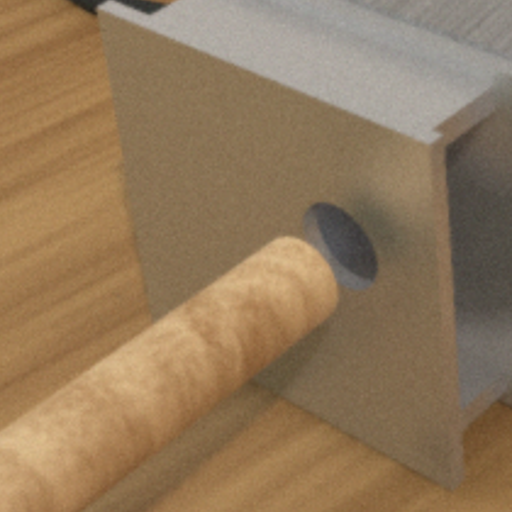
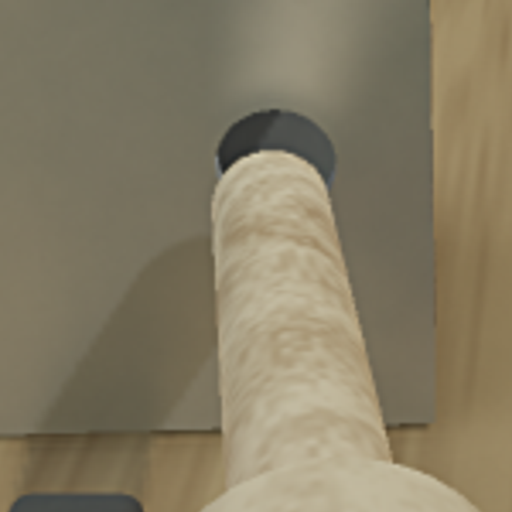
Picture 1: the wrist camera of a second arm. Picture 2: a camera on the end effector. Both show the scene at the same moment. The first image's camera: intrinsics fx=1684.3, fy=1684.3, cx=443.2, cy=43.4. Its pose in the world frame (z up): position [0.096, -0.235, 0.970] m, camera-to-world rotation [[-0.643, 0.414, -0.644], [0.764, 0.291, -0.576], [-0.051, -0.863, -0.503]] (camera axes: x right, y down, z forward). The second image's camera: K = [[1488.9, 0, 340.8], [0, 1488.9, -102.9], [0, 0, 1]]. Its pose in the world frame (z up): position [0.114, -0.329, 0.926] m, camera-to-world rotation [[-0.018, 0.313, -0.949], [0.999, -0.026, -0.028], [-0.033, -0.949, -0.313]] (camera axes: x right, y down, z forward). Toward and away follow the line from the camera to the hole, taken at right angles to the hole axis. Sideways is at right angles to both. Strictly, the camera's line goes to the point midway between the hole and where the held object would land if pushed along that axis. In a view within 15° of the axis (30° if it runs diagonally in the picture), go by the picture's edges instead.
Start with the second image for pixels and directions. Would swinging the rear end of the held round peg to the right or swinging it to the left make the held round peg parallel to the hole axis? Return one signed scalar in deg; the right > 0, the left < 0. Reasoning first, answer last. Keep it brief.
Leading end at (270, 204)
30 mm back along its center line: (297, 391)
If it were straight, that would be at (248, 442)
The difference has a component of 43.9 px to the right
At about 15.69 px/mm, that's 43.9 / 15.69 = 2.8 mm
Its rear end leans asin(2.8 / 30) = 5° that way, so its leading end points to the left
=> -5
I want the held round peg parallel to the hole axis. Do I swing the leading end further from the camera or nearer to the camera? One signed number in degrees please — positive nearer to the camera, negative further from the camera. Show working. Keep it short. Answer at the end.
If it were straight, the held round peg would be seen about 30° from end-on
It's seen about 23° from end-on
Its rear end leans 30 - 23 = 7° nearer to the camera, so its leading end points further from the camera
=> 7
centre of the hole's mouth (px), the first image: (339, 246)
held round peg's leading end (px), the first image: (302, 277)
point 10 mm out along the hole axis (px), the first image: (273, 295)
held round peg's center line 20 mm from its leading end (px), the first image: (172, 374)
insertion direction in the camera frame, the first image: [0.63, -0.42, 0.65]
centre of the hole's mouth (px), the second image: (275, 164)
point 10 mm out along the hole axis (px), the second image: (270, 224)
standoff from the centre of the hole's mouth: 5.5 mm
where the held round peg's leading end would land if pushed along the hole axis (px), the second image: (273, 172)
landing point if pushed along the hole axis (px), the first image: (338, 250)
